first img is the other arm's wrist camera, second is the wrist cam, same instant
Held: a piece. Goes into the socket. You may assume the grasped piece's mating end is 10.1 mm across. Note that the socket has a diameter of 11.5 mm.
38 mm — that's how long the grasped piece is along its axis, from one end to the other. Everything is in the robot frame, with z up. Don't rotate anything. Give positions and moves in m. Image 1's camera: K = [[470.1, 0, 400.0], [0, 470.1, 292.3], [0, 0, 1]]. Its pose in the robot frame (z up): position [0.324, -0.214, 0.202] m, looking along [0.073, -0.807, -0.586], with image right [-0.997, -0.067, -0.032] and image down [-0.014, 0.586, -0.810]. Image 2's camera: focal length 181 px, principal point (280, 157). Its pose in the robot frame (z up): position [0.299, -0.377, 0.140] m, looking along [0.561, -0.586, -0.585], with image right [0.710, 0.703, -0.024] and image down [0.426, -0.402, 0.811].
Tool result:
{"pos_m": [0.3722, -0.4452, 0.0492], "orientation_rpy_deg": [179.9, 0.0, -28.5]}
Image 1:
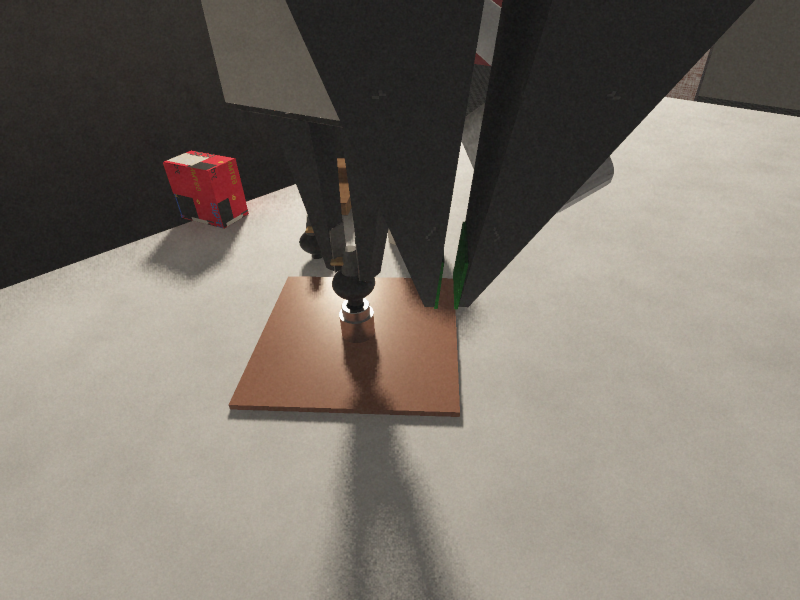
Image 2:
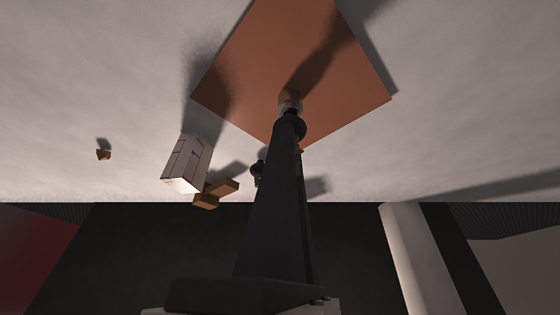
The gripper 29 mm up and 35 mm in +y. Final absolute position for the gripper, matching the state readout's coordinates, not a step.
[0.3722, -0.4102, 0.0782]
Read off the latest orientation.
[179.9, 0.0, -28.5]
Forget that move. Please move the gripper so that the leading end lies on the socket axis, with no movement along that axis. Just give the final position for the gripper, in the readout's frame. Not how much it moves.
[0.3726, -0.4449, 0.0492]
